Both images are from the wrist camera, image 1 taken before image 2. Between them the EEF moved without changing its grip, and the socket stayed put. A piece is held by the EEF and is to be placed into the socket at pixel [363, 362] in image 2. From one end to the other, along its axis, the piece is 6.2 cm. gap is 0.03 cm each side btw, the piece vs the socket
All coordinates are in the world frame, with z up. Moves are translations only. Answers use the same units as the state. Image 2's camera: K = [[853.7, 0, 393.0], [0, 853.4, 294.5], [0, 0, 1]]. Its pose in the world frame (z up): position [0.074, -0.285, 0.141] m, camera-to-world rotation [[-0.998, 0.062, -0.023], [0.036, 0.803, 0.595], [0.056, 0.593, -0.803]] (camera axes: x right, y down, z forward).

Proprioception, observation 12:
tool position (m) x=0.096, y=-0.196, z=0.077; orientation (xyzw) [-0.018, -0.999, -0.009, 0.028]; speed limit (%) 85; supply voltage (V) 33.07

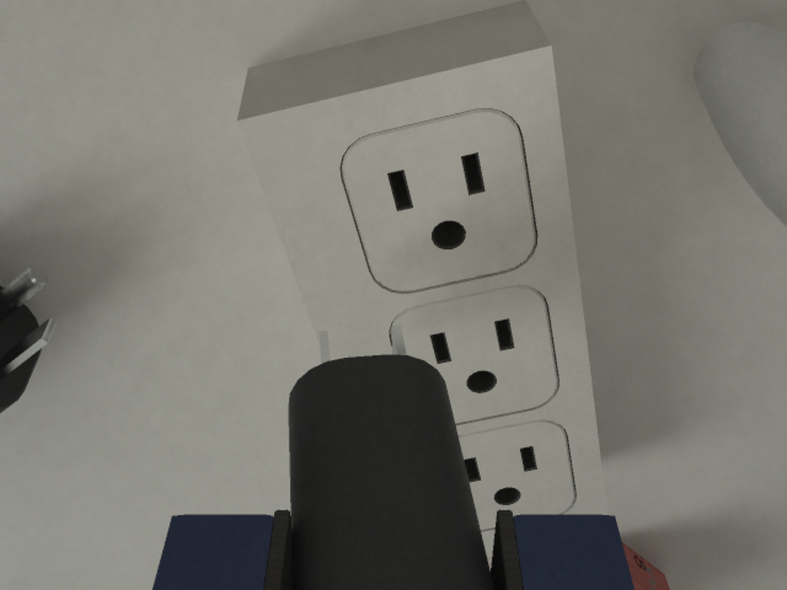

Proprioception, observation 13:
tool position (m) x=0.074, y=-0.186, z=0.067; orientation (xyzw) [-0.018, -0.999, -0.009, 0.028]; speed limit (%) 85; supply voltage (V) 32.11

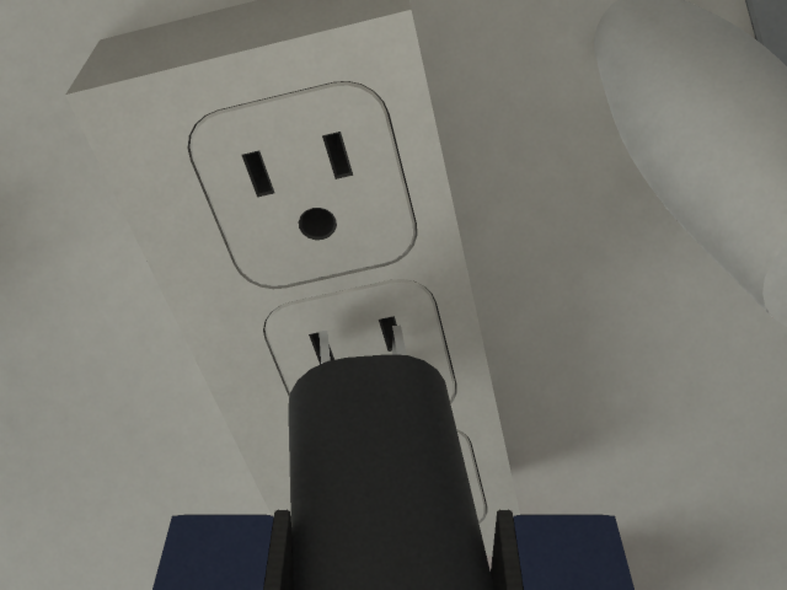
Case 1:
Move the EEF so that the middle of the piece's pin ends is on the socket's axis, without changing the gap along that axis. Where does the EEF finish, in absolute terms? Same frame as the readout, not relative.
x=0.074, y=-0.184, z=0.067
